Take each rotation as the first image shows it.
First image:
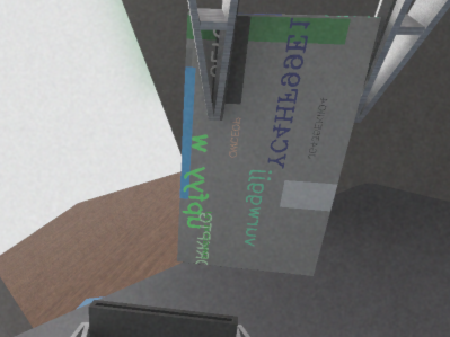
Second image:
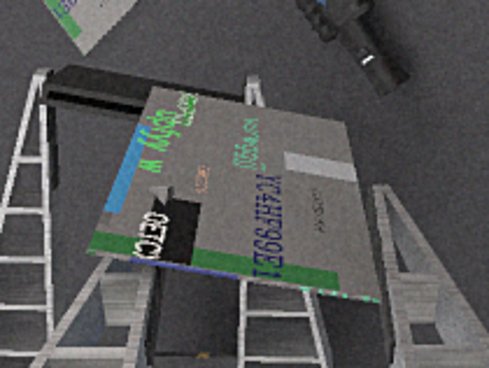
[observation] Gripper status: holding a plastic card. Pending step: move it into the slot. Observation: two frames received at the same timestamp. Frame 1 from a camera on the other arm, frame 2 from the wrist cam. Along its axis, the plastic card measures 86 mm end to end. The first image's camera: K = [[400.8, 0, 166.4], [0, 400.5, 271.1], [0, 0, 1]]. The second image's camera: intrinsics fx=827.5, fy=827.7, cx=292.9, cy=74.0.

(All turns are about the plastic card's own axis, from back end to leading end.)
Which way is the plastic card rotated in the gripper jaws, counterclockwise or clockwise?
clockwise

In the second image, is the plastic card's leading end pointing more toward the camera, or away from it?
away

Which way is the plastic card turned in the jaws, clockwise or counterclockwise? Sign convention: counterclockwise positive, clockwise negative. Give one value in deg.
-11
